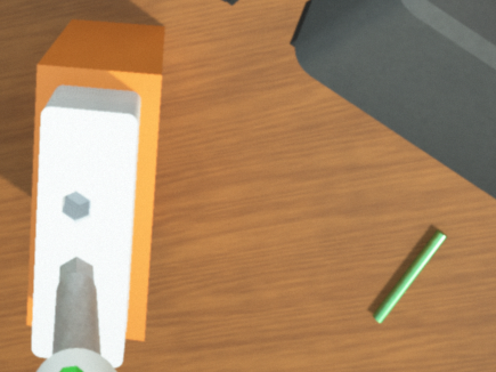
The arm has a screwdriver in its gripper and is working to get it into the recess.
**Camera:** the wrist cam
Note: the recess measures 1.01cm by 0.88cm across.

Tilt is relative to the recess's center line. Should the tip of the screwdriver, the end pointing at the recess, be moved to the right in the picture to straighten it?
Yes
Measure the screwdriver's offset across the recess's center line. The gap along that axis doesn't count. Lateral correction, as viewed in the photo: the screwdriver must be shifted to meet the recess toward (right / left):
Left
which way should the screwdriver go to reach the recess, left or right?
left
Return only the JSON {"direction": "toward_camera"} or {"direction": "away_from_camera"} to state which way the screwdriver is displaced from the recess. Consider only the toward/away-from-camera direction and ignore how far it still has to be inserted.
{"direction": "toward_camera"}
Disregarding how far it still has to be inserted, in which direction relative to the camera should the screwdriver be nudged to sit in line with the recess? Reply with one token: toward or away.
away
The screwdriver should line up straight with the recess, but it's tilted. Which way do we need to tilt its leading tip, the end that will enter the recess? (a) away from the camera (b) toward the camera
b
